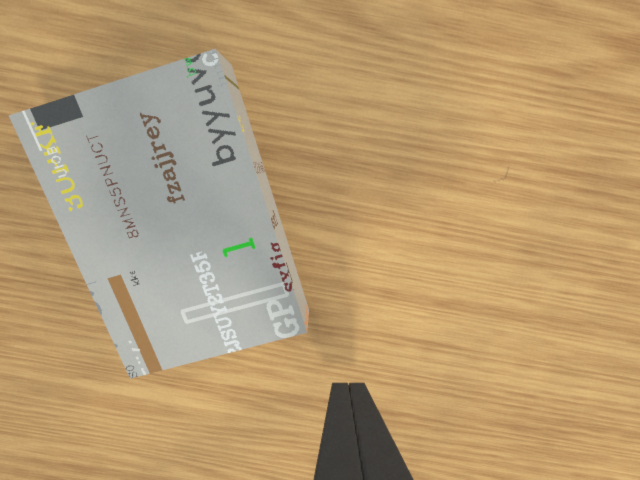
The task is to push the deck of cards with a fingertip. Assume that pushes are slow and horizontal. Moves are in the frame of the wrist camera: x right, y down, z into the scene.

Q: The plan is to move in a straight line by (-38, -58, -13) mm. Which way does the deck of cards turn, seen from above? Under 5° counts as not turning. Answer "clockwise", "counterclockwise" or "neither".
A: counterclockwise

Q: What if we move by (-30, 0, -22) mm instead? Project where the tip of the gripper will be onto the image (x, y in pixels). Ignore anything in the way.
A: (258, 425)

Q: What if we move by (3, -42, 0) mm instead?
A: (355, 285)
